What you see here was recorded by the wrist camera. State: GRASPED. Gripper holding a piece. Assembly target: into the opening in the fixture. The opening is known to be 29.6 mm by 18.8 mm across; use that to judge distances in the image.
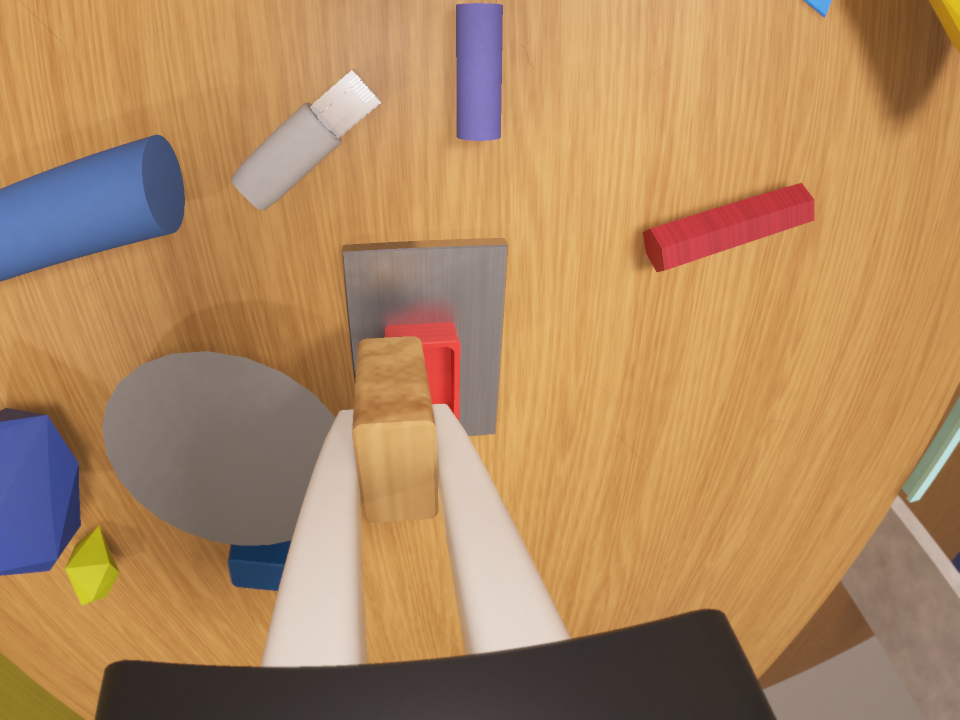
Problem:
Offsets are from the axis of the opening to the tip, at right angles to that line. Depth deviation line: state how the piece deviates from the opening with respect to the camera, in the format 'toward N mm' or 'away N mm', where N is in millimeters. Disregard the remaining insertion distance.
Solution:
toward 8.3 mm
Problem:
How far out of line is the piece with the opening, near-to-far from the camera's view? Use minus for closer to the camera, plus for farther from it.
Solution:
-8.3 mm
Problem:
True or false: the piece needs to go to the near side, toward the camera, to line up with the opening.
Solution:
False
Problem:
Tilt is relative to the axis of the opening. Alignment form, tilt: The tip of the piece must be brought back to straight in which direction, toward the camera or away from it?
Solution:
The tip must be brought back 6° toward the camera.
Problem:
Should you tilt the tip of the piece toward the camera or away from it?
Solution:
toward
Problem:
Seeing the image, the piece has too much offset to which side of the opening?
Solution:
The left
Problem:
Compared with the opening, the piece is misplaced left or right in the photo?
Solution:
Left
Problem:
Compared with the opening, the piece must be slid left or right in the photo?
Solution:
Right
